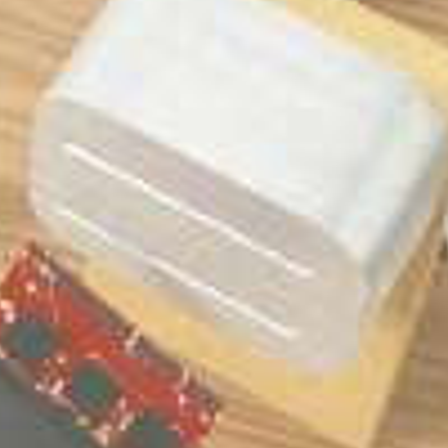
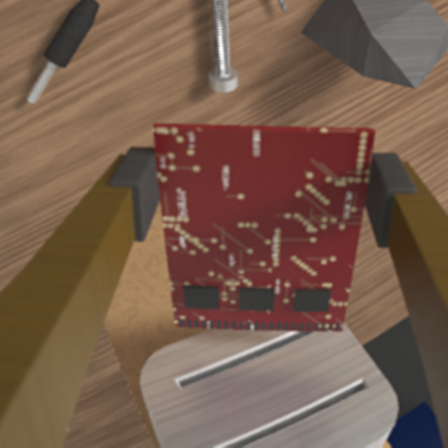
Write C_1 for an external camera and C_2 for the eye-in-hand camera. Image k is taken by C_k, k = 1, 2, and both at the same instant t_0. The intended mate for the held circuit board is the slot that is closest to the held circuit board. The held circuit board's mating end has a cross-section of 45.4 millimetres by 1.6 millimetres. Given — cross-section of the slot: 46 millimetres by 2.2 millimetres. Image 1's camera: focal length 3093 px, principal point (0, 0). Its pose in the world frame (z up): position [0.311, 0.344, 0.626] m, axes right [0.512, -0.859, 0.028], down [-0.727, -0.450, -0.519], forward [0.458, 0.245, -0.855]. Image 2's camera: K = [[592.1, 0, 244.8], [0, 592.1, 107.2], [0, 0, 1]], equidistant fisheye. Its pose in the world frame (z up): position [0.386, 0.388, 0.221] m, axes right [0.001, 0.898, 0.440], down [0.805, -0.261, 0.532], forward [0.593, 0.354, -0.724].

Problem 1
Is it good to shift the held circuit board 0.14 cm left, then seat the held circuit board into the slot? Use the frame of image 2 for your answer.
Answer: No. Swing the held circuit board's back end 6 deg closer to the camera, pivoting on its leading end. Turn it 28 deg counterclockwise, as seen from its back end. Then make that move, and push it straight in.
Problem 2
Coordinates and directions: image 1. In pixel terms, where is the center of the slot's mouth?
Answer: (174, 269)
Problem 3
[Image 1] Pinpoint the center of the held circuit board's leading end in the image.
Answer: (129, 323)
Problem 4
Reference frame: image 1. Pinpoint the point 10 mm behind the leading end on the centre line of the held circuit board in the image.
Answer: (98, 370)
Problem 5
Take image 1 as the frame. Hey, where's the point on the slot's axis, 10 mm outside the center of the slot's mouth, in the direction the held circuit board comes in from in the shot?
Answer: (145, 313)
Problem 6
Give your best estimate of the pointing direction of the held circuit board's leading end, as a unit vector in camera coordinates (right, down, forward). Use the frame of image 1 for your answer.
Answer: [0.55, -0.75, 0.37]
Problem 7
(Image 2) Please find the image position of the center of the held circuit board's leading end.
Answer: (258, 328)
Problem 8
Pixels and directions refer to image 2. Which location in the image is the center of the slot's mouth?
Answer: (253, 353)
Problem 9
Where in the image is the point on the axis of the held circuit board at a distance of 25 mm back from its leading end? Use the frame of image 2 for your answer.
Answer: (260, 266)
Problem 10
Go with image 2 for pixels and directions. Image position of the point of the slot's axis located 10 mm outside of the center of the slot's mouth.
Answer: (253, 336)
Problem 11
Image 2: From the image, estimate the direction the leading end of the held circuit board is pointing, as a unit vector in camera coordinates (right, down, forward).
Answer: [0.00, 0.86, 0.51]
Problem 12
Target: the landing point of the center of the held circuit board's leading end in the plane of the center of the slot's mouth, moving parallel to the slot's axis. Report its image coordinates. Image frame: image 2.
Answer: (257, 352)
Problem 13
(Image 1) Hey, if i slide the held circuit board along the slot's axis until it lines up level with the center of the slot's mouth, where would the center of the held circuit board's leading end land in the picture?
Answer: (167, 264)
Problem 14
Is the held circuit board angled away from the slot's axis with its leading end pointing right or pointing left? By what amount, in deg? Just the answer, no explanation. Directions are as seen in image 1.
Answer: 2 deg right
